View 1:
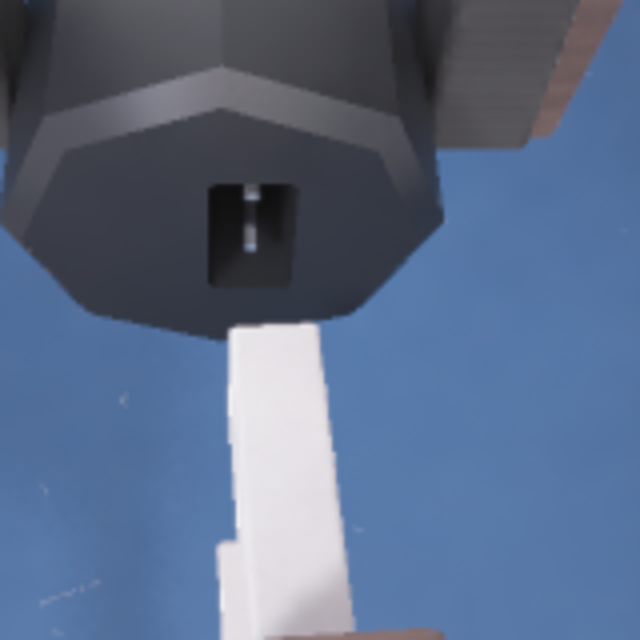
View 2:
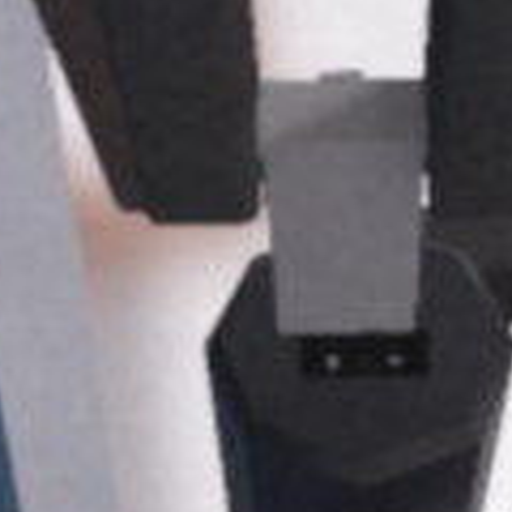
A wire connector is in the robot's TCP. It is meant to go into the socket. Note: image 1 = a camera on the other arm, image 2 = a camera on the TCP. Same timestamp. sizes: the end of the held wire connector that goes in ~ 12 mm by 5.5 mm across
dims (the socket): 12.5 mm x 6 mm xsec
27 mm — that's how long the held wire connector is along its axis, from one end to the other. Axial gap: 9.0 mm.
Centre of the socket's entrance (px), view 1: (251, 239)
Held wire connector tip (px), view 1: (270, 367)
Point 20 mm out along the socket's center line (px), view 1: (255, 514)
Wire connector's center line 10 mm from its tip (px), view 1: (284, 512)
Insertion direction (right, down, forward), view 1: [0.00, -0.82, 0.58]
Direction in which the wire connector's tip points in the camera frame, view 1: [-0.06, -0.83, 0.56]
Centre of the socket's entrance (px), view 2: (364, 352)
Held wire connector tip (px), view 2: (345, 307)
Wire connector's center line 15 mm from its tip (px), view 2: (343, 208)
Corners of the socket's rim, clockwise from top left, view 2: (299, 326), (427, 325), (430, 377), (298, 378)
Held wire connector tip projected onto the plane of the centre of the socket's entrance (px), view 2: (344, 362)
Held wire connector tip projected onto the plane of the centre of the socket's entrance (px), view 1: (267, 255)
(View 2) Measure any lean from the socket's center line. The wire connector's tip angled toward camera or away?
away
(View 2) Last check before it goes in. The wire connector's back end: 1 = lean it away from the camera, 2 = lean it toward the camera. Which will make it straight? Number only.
1
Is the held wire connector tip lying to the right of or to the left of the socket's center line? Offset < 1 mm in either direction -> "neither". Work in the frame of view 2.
Left
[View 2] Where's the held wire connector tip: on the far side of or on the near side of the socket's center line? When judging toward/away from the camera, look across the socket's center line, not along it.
Near side
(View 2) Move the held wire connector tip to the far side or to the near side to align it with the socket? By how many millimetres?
1.3 mm to the far side
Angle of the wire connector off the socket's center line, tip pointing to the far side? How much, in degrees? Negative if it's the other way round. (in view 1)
-1
